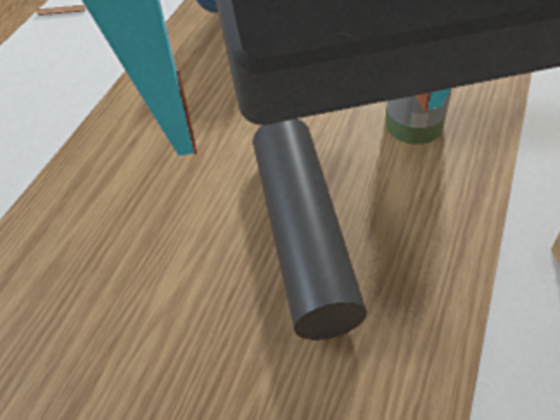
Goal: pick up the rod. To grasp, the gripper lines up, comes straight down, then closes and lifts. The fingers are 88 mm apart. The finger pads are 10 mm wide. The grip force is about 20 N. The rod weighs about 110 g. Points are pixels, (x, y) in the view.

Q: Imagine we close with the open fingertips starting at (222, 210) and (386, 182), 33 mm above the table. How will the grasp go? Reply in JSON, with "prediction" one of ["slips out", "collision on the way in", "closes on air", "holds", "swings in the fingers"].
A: {"prediction": "slips out"}
